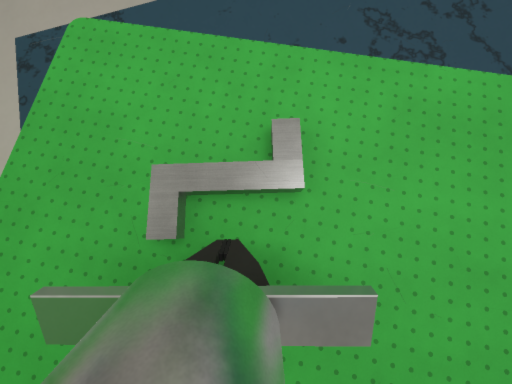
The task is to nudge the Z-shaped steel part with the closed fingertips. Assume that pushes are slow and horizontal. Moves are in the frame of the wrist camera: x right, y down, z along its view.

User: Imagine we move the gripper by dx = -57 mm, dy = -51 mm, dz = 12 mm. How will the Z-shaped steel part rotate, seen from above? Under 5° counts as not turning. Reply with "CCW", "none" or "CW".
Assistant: CW

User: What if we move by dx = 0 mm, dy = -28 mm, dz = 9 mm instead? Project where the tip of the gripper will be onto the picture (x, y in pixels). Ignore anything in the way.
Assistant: (229, 200)

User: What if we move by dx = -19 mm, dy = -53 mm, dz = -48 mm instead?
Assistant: (169, 149)

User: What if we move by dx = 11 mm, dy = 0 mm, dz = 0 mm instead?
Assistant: (244, 242)
